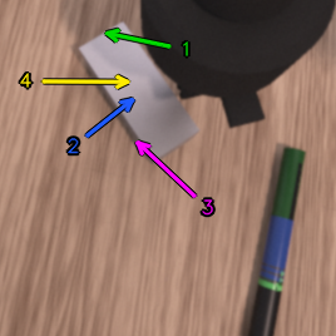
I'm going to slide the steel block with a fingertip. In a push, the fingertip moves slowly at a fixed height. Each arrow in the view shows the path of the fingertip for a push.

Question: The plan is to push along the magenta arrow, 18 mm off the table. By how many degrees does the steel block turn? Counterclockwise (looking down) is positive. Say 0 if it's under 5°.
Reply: -16
